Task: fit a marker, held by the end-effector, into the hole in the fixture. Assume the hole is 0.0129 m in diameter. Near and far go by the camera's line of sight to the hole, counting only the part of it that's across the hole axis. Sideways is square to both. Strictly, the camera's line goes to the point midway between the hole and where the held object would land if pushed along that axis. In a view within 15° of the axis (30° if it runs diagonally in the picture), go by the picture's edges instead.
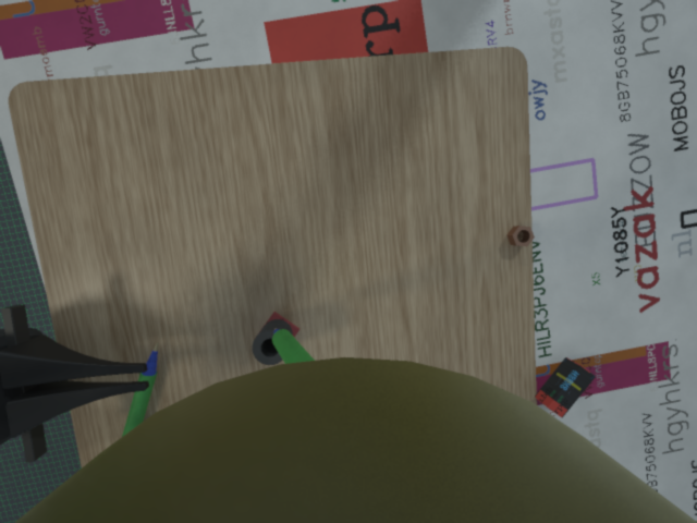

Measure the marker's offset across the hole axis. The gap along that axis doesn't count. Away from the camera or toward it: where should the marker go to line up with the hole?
Away from it
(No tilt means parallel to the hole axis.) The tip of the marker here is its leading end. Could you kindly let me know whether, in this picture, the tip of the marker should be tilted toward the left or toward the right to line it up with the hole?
The tip should be tilted toward the right.
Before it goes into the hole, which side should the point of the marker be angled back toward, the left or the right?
It should be angled back toward the right.
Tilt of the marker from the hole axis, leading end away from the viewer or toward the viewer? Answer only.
away
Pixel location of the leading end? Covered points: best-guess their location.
[275, 329]
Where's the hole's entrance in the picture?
[270, 347]
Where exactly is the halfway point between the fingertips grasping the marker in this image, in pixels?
[345, 410]
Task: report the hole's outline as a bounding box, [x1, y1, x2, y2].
[260, 338, 279, 356]
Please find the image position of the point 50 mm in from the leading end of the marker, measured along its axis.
[290, 350]
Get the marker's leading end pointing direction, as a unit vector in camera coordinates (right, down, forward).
[-0.39, -0.01, 0.92]
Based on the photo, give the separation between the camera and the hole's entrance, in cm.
22.0 cm
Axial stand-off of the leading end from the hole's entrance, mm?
0.3 mm
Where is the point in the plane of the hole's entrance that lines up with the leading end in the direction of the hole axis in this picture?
[275, 329]
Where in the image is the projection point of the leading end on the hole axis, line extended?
[270, 347]
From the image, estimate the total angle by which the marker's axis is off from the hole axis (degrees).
17 degrees
